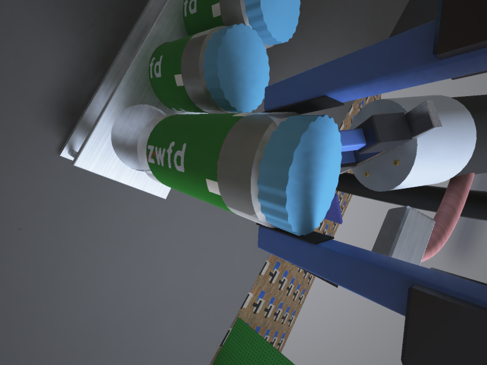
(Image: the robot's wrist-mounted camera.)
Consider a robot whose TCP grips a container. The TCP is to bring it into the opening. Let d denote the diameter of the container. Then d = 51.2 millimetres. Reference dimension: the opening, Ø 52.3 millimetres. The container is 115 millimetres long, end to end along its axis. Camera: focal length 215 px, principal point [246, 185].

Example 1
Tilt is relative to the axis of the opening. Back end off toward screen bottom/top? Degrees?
Toward screen top, 2°
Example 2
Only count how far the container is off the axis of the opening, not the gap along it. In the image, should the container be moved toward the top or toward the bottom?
Top
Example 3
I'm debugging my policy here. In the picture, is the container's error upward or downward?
Downward
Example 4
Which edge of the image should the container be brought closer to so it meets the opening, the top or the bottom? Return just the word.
top
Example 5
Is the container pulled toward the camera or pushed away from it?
pushed
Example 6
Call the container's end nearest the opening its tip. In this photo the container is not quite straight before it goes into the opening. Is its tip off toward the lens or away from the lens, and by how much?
Away from the lens, 2°
